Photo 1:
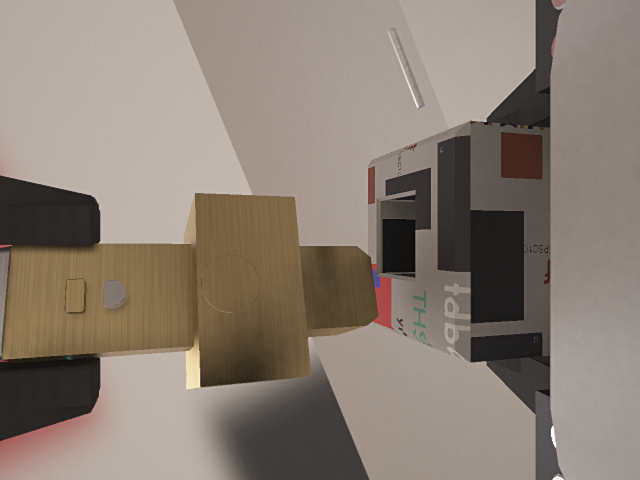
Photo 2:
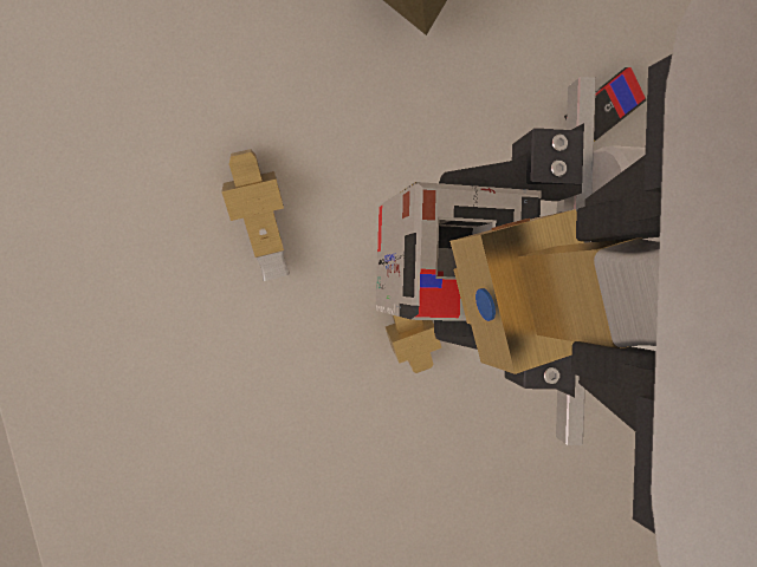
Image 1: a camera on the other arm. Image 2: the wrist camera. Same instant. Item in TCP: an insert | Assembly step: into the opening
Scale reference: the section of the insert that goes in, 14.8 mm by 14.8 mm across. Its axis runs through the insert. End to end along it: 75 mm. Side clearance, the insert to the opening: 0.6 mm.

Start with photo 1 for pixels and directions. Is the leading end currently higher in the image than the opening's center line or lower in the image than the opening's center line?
Lower
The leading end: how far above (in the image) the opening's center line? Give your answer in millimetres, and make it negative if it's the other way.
-11
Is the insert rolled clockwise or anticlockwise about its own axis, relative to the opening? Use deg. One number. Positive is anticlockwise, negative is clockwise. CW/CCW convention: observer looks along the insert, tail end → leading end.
+17
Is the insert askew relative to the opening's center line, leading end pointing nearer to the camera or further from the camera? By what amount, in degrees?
Further, 3 degrees
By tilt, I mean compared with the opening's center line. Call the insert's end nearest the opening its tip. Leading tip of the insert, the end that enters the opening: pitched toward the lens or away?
Away
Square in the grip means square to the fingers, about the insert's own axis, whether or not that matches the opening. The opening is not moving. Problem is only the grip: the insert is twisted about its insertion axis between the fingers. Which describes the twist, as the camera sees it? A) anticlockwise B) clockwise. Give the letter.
A
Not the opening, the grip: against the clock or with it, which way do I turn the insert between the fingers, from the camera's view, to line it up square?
with
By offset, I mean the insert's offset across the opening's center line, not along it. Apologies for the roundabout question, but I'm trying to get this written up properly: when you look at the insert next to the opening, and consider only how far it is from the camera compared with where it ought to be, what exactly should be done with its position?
Move it farther from the camera
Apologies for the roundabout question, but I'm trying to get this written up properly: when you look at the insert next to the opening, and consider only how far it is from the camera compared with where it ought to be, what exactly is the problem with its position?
It's too close to the camera
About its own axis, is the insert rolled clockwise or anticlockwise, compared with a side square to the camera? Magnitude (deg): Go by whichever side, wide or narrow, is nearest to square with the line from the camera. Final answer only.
Anticlockwise, 10 degrees
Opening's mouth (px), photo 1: (394, 236)
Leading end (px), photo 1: (362, 292)
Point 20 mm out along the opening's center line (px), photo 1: (301, 236)
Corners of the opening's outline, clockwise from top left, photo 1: (377, 200), (413, 194), (413, 278), (377, 272)
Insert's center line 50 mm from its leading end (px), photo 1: (83, 302)
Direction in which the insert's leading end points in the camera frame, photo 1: [0.94, 0.00, 0.35]
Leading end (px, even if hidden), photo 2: (480, 288)
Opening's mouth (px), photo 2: (466, 249)
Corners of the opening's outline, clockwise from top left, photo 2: (440, 219), (493, 222), (491, 278), (438, 276)
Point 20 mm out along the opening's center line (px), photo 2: (494, 244)
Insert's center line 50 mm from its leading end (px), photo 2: (594, 291)
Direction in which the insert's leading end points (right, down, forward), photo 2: [-0.24, -0.01, 0.97]
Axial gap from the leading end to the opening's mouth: 8 mm
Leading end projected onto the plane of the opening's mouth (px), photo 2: (469, 288)
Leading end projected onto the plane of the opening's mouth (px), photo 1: (397, 291)
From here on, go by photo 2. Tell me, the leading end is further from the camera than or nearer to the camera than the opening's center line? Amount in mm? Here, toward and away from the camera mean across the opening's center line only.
0 mm
